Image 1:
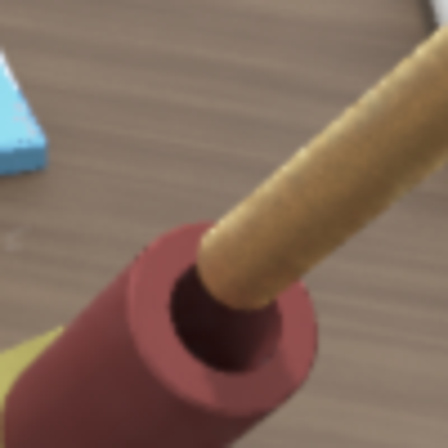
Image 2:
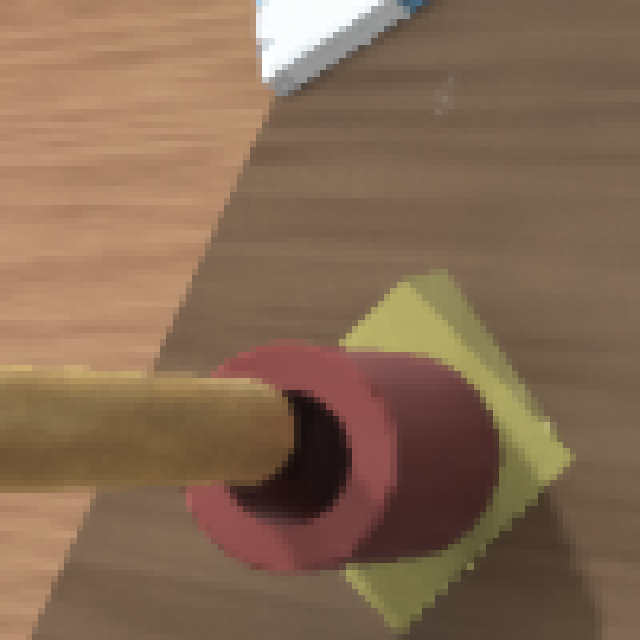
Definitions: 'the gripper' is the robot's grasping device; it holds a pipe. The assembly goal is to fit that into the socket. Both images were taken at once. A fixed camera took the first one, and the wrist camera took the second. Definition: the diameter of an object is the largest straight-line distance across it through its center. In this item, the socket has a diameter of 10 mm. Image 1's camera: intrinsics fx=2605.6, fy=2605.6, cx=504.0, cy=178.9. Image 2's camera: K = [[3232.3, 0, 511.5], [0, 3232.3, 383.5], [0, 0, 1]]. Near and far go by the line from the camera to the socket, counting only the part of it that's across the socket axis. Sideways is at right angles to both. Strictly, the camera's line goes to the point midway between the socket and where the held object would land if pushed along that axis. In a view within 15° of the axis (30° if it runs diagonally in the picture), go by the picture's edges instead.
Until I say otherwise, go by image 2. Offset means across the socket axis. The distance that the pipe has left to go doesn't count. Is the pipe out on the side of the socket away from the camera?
Yes
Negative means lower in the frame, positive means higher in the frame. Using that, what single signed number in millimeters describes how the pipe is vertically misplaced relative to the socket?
+2.0 mm
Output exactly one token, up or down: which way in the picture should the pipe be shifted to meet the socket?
down
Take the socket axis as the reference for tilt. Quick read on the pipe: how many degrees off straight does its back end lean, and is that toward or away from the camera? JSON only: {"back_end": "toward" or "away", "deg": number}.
{"back_end": "toward", "deg": 2}
